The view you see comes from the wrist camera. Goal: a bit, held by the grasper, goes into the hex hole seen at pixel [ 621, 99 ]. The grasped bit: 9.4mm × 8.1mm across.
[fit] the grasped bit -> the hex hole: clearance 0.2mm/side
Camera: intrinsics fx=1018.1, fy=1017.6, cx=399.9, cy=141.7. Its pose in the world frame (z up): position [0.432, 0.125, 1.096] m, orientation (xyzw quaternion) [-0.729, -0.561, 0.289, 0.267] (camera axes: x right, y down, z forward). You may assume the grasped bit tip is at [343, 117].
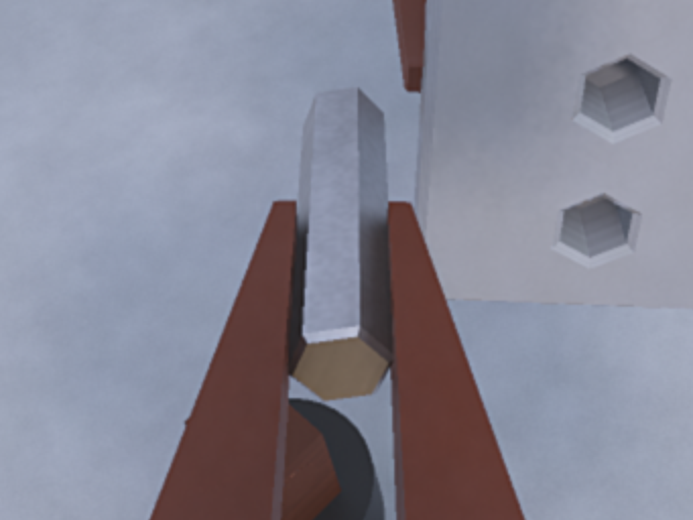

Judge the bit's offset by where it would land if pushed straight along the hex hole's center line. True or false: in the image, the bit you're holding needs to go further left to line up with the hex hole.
False
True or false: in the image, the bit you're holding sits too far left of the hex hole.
True
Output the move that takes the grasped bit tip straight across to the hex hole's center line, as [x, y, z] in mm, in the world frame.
[6.5, 30.8, -1.6]
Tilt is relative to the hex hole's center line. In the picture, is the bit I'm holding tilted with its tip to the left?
Yes
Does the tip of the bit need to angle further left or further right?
Further right
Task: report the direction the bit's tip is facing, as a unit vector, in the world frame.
[-0.98, 0.14, -0.17]
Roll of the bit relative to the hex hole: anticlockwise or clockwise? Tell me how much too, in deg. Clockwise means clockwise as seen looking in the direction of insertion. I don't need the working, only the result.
18.9° clockwise
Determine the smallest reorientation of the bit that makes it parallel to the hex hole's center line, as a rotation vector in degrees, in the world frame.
[0, -2, -3]
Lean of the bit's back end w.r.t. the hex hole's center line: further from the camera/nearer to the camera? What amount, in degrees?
1.5° further
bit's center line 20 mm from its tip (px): [342, 227]
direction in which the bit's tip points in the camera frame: [-0.04, -0.56, 0.83]
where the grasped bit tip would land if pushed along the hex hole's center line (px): [343, 114]
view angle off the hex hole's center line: 32.6°
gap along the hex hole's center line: 0.6 mm
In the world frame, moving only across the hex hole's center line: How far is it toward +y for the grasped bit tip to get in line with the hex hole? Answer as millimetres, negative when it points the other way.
30.8
